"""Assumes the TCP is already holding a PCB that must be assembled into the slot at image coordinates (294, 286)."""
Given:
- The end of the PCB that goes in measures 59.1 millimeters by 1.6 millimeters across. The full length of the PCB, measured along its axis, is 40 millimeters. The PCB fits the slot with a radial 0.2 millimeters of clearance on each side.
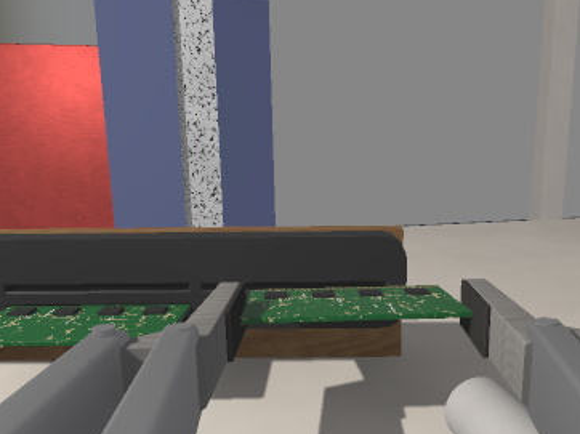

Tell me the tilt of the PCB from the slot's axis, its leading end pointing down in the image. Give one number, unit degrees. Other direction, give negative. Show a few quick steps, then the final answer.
Leading end at (344, 289)
30 mm back along its center line: (353, 309)
If it were straight, that would be at (347, 317)
The difference has a component of 7.6 px up in the image
At about 3.54 px/mm, that's 7.6 / 3.54 = 2.1 mm
Its tail end leans asin(2.1 / 30) = 4° that way, so its leading end points down in the image
Final answer: +4
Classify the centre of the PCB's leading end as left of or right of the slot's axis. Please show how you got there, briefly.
Leading end at (344, 289), slot at (294, 286)
Gap along the axis ≈ 4.6 mm
Pushed straight in, it lands at (344, 286)
Its miss has a component of 50.1 px right
Scale that way ≈ 3.08 px/mm
Offset = 50.1 / 3.08 = 16.3 mm
Final answer: right
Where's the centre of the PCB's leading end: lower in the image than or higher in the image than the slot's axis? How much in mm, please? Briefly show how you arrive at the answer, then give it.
Leading end at (344, 289), slot at (294, 286)
Gap along the axis ≈ 4.6 mm
Pushed straight in, it lands at (344, 286)
Its miss has a component of 0.4 px up in the image
Scale that way ≈ 2.98 px/mm
Offset = 0.4 / 2.98 = 0.1 mm
Final answer: higher, 0.1 mm
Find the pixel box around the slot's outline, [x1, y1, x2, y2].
[204, 282, 383, 290]
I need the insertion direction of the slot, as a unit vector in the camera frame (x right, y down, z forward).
[-0.01, -0.24, 0.97]
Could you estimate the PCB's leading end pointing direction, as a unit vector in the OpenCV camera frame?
[-0.06, -0.17, 0.98]
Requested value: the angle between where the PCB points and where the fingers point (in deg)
5°
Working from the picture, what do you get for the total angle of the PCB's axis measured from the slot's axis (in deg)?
5°
